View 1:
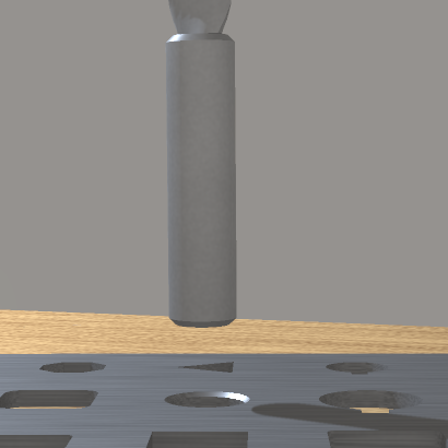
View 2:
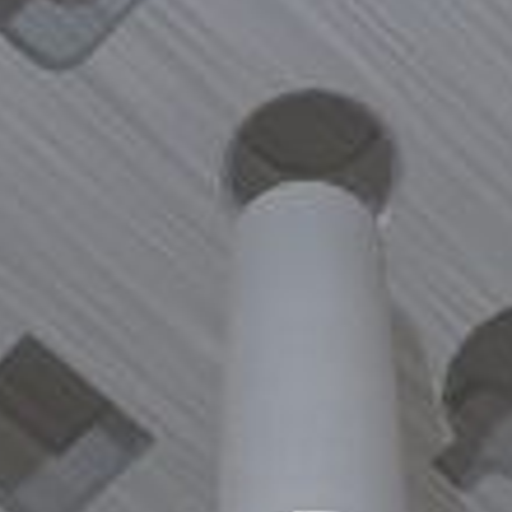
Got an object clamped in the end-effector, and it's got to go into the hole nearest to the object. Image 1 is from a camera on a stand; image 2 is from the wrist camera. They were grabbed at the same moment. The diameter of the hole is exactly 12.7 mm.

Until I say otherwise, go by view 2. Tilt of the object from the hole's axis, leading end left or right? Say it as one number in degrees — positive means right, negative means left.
0.1
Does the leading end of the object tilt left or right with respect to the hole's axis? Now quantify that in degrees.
0.1° right
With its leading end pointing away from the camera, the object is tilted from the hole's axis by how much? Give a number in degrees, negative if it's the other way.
-0.3
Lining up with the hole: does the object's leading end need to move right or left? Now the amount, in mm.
0.7 mm right
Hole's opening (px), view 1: (206, 399)
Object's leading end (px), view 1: (202, 323)
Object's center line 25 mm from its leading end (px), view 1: (201, 172)
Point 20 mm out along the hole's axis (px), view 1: (205, 279)
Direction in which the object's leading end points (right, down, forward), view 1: [0.01, 1.00, 0.09]
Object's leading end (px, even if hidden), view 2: (305, 246)
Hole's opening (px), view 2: (312, 177)
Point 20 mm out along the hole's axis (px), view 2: (317, 290)
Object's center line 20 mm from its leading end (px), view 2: (309, 377)
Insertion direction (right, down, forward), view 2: [0.01, -0.56, 0.83]
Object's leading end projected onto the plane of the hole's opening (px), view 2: (303, 177)
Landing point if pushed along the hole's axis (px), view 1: (203, 399)
